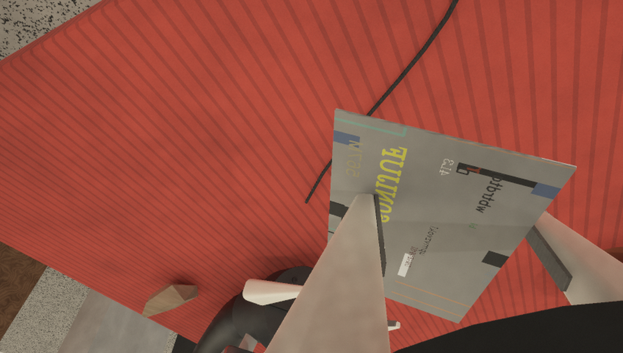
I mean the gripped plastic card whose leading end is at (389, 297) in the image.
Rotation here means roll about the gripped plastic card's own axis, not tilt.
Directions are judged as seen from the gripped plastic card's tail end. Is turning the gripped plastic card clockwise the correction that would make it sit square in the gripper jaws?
no
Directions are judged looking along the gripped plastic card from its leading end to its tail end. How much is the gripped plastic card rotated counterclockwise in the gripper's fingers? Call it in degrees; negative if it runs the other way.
+16.0
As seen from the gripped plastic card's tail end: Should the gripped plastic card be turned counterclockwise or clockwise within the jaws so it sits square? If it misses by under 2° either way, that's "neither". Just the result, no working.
counterclockwise
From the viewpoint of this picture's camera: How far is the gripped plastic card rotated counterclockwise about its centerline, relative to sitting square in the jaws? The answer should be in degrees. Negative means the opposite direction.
-16.0
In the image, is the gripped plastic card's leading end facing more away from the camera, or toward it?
away
